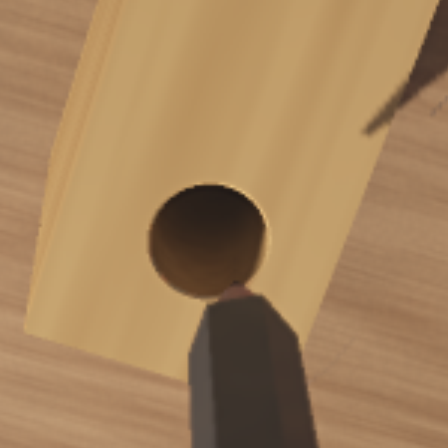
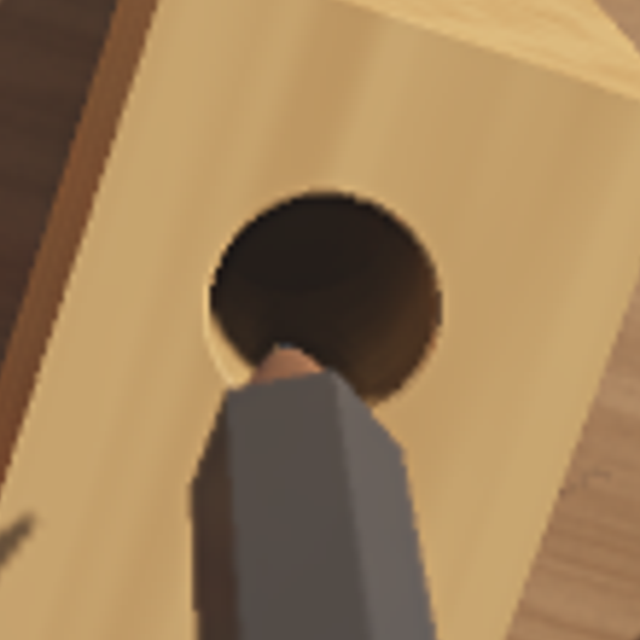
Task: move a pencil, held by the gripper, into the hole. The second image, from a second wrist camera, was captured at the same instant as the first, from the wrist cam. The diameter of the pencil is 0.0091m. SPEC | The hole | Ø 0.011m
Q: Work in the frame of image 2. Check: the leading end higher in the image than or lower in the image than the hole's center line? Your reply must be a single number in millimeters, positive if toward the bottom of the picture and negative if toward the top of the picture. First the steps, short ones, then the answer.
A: Leading end at [283, 351], hole at [322, 309]
Gap along the axis ≈ 10.8 mm
Pushed straight in, it lands at [276, 306]
Its miss has a component of 3.2 px toward the top of the picture
Scale that way ≈ 20.58 px/mm
Offset = 3.2 / 20.58 = 0.2 mm
So: -0.2

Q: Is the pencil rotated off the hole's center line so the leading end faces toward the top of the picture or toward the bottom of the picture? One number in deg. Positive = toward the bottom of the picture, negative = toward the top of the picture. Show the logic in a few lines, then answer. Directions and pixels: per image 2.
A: Leading end at [283, 351]
30 mm back along its center line: [307, 573]
If it were straight, that would be at [310, 506]
The difference has a component of 67.3 px toward the bottom of the picture
At about 24.89 px/mm, that's 67.3 / 24.89 = 2.7 mm
Its back end leans asin(2.7 / 30) = 5° that way, so its leading end points toward the top of the picture
So: -5

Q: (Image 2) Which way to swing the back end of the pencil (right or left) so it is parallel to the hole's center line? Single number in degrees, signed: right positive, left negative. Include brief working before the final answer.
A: Leading end at [283, 351]
30 mm back along its center line: [307, 573]
If it were straight, that would be at [310, 506]
The difference has a component of 1.9 px left
At about 25.5 px/mm, that's 1.9 / 25.5 = 0.1 mm
Its back end leans asin(0.1 / 30) = 0° that way
So: 0
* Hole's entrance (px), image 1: [209, 241]
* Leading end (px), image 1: [236, 286]
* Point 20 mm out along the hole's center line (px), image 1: [213, 324]
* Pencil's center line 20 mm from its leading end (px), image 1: [244, 356]
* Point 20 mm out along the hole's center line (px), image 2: [341, 397]
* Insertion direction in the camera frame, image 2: [0.00, -0.35, 0.94]
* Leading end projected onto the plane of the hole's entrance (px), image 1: [233, 243]

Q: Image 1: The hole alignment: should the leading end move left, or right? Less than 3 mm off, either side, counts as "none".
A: none
